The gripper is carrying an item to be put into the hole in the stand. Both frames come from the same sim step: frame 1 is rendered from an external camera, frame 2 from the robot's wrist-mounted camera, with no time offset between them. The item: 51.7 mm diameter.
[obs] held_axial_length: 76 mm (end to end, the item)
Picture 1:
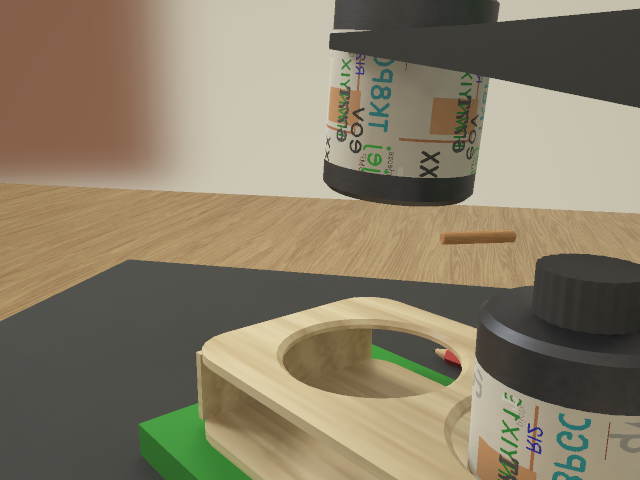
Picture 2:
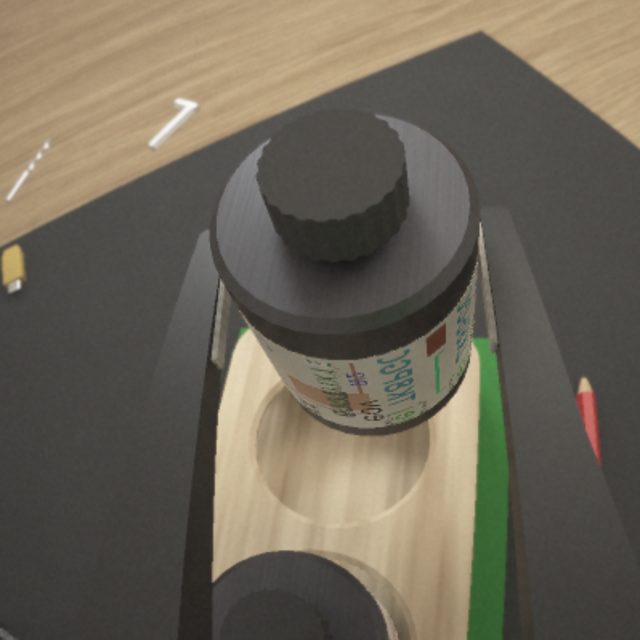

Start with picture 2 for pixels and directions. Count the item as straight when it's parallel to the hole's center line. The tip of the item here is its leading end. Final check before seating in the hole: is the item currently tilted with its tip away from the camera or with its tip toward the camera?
It is tilted with its tip 5° away from the camera.
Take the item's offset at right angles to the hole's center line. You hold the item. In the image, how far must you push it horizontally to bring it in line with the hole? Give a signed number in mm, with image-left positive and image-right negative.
+18 mm
